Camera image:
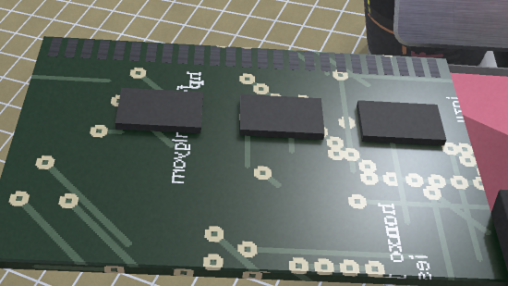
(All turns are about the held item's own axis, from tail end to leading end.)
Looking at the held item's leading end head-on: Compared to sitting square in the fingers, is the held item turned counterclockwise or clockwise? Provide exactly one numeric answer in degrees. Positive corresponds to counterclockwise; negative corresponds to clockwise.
4.2
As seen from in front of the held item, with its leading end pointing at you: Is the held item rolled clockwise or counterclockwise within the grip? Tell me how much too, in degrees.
Counterclockwise, 4.2°
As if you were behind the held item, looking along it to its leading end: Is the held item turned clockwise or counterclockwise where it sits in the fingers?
Clockwise
